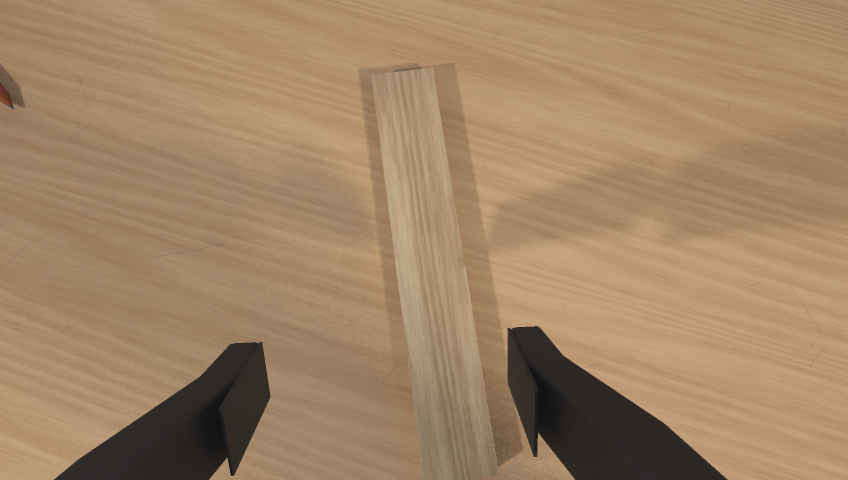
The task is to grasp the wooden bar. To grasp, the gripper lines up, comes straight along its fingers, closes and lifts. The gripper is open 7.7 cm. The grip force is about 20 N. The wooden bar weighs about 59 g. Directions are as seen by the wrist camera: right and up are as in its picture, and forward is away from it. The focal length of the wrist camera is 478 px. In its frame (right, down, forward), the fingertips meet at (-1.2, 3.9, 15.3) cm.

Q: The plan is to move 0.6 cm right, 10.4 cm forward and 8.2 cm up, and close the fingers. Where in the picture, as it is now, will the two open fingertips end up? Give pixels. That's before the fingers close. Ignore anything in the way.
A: (340, 164) and (483, 157)

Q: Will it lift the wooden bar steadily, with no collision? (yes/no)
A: yes

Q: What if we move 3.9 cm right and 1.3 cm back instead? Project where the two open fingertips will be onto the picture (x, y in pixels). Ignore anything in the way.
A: (387, 382) and (649, 366)
